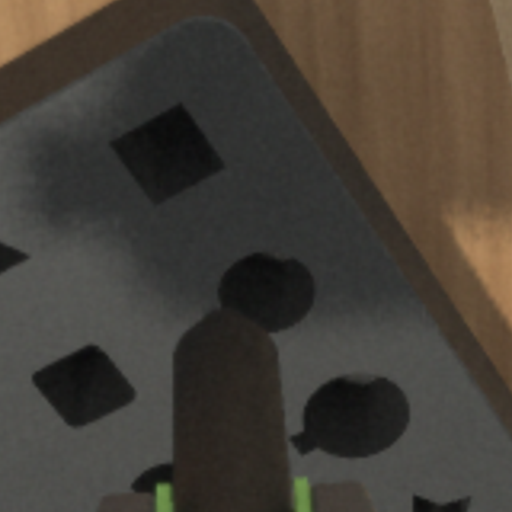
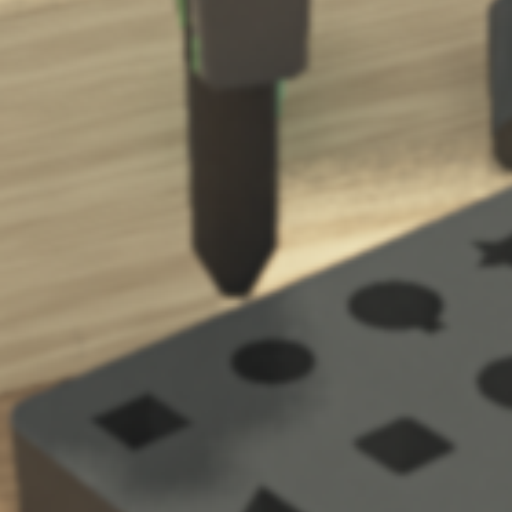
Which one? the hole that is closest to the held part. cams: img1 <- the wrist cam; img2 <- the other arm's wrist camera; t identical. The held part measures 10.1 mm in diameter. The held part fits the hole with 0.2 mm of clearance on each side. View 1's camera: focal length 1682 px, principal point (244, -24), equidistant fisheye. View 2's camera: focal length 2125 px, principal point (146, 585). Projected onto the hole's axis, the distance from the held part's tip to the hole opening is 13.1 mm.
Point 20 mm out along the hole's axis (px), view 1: (277, 404)
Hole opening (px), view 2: (272, 361)

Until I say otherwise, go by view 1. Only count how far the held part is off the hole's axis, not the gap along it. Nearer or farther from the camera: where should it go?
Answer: farther
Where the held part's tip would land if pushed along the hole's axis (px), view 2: (238, 387)
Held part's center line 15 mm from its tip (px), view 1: (228, 416)
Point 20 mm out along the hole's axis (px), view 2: (271, 212)
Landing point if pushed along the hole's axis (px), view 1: (220, 255)
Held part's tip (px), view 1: (223, 325)
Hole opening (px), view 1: (266, 293)
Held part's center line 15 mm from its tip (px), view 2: (233, 172)
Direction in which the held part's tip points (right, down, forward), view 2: [0.05, 0.78, 0.62]
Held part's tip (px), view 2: (236, 290)
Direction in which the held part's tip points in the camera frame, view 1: [-0.04, -0.38, 0.93]

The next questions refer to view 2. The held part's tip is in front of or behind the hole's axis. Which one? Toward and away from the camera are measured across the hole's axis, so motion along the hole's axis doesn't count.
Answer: In front
